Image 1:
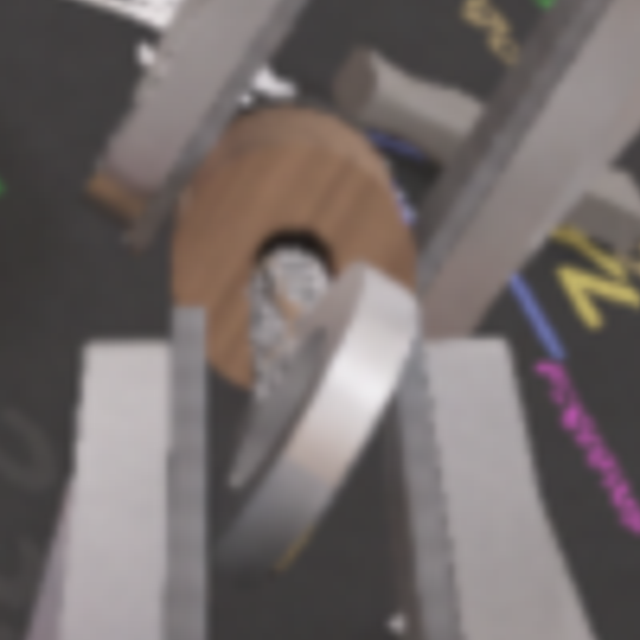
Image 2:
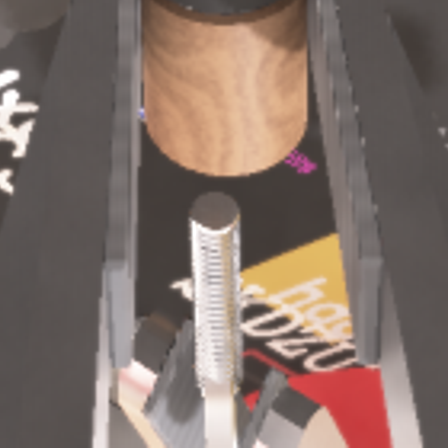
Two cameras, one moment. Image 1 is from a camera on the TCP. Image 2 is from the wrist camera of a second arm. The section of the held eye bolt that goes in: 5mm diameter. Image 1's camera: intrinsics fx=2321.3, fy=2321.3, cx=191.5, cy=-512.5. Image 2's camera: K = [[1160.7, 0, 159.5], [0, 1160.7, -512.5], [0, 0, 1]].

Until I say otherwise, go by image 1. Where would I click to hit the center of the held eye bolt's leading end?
x=289, y=293

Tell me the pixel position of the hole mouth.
x=294, y=270

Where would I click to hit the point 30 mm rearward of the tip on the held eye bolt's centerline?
x=307, y=443

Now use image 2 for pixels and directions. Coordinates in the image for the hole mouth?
x=225, y=109

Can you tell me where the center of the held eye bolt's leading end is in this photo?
x=215, y=210

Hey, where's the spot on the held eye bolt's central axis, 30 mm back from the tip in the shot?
x=219, y=442

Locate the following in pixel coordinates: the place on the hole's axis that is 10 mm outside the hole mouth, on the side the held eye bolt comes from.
x=226, y=193

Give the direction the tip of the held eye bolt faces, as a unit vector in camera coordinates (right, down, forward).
[-0.03, -0.97, -0.24]

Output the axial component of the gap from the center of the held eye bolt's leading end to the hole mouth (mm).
11.4 mm

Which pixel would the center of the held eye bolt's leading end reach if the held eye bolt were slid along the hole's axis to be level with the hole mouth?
x=213, y=114

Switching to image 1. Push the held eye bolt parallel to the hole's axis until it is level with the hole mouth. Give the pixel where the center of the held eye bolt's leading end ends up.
x=284, y=251

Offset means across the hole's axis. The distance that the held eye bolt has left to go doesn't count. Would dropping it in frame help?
Yes

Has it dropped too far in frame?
No

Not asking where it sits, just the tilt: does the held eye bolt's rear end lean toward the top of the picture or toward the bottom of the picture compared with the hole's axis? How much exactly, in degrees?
0 deg
